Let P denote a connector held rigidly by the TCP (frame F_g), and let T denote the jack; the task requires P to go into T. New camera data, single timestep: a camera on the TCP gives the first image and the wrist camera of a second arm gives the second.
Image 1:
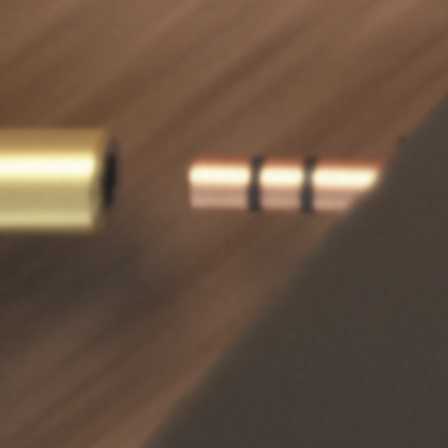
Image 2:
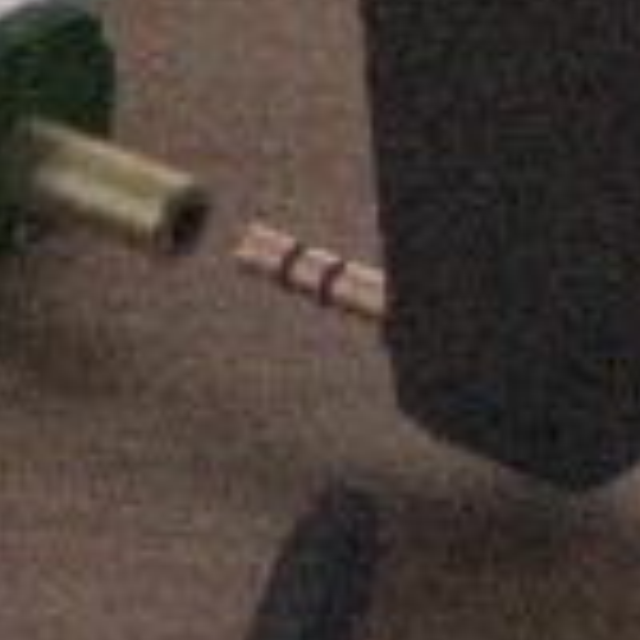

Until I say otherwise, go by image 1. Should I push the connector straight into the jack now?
Yes. It's lined up and straight, so guide it straight in.
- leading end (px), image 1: (189, 182)
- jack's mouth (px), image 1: (109, 181)
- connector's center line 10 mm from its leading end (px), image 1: (338, 185)
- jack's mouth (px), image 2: (185, 224)
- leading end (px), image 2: (246, 247)
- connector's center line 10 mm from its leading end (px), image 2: (361, 293)
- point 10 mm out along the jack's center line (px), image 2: (299, 269)
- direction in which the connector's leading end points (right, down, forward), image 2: [-0.68, -0.29, 0.67]
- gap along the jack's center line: 5.4 mm
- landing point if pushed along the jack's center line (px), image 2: (185, 223)
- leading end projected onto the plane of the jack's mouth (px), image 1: (108, 182)
